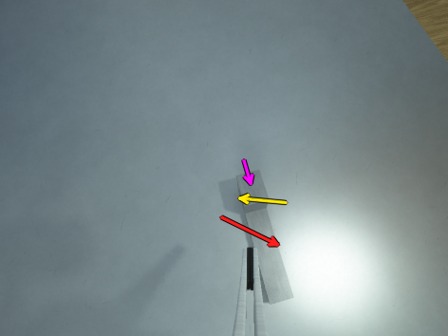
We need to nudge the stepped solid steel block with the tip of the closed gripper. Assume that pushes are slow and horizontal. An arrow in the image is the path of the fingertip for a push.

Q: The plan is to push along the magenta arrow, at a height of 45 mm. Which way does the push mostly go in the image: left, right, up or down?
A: down

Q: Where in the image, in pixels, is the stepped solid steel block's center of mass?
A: (258, 220)

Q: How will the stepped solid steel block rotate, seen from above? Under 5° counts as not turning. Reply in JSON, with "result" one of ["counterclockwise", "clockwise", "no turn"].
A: {"result": "no turn"}
